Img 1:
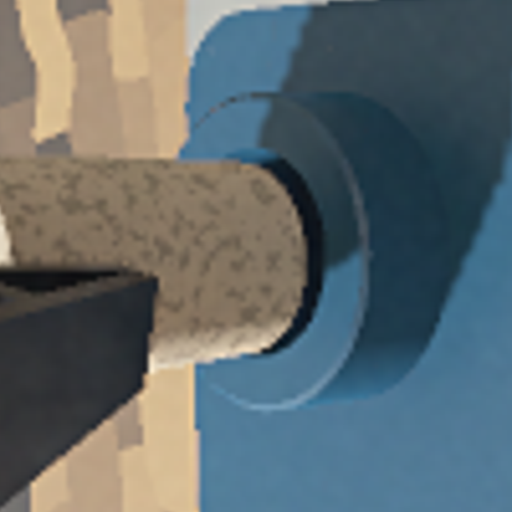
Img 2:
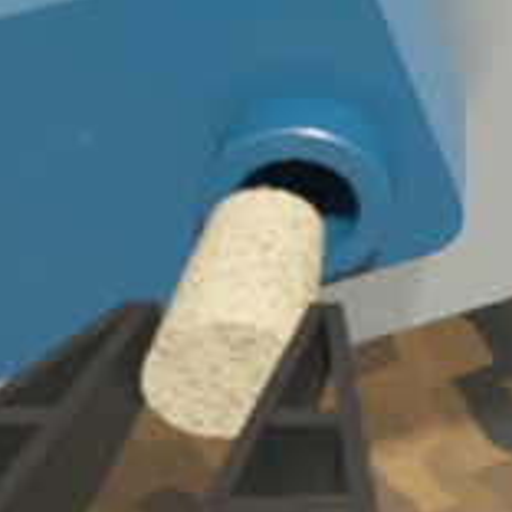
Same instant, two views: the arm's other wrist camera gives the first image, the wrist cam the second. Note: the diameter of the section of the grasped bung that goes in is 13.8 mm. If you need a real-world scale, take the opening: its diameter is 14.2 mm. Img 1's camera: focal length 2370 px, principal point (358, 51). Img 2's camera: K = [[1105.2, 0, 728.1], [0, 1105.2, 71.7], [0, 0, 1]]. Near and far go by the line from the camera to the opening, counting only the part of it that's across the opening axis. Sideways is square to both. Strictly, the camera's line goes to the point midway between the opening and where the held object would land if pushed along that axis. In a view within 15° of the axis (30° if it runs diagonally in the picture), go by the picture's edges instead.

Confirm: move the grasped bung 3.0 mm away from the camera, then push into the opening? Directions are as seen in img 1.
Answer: Yes. It's already straight, so go ahead.
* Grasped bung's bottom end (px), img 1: (241, 257)
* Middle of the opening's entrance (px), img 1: (255, 251)
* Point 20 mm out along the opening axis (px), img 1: (14, 268)
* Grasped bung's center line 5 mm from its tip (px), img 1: (183, 261)
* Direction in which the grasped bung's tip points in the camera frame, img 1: [0.72, 0.01, 0.69]
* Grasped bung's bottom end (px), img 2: (266, 234)
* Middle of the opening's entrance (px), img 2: (297, 209)
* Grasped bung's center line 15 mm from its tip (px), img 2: (242, 321)
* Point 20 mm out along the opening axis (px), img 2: (269, 321)
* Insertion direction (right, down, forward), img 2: [-0.20, -0.47, 0.86]
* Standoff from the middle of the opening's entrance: 3.9 mm
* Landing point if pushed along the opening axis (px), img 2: (271, 215)
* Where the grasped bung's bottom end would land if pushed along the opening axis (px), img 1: (284, 253)
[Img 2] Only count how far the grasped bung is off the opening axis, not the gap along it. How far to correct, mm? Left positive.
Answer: -2.6 mm
